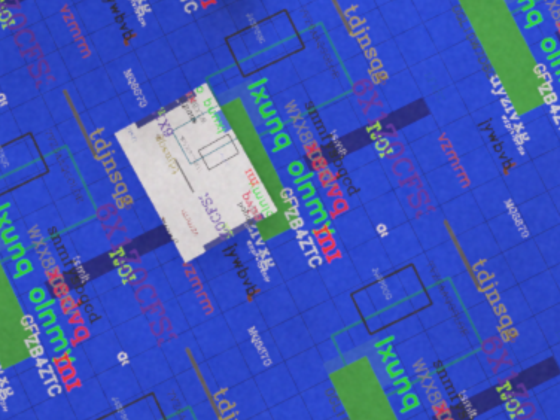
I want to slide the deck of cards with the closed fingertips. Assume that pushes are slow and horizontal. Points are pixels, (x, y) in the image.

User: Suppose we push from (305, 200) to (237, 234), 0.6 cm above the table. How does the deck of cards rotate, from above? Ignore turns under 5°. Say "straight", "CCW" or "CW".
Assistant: CW
